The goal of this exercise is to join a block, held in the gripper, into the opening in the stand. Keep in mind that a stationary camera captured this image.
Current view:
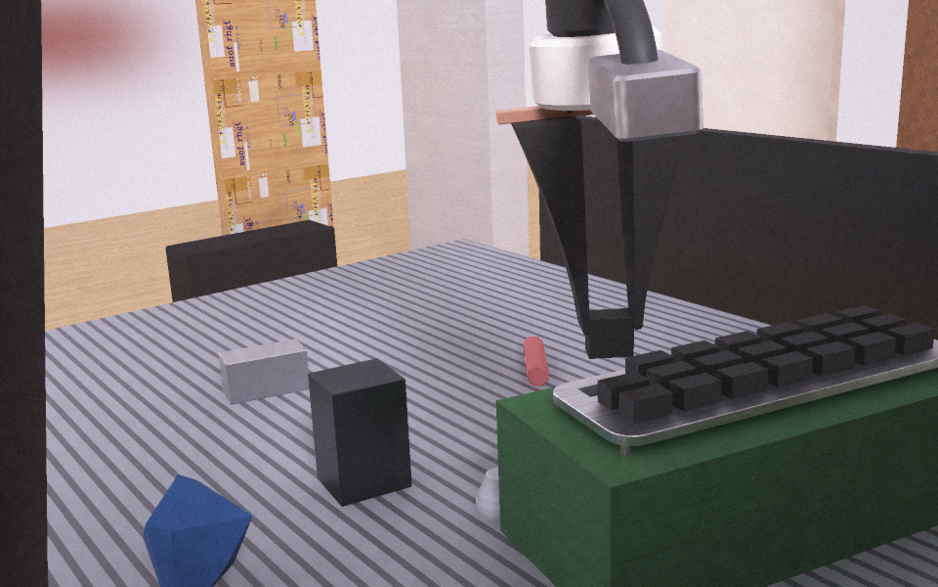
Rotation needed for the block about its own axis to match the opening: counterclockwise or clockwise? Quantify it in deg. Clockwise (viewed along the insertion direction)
22° counterclockwise
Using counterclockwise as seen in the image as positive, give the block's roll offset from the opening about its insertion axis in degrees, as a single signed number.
-22
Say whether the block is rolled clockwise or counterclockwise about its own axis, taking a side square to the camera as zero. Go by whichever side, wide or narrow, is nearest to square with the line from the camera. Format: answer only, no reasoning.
counterclockwise
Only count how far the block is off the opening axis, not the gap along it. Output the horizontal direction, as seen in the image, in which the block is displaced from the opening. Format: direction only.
right
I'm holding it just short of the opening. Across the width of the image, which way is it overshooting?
To the right.
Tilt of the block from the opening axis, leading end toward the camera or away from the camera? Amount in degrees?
4° away
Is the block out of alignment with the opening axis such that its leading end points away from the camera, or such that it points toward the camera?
away
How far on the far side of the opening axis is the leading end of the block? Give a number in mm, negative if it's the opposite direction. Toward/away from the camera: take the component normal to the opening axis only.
-5.1
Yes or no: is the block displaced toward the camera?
Yes
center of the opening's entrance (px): (602, 388)
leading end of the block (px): (609, 352)
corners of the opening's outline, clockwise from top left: (577, 388), (614, 380), (628, 388), (590, 397)
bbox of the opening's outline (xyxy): [577, 380, 628, 397]
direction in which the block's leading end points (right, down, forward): [0.04, 0.93, 0.36]
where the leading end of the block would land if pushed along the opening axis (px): (609, 392)
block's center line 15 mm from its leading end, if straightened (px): (609, 325)
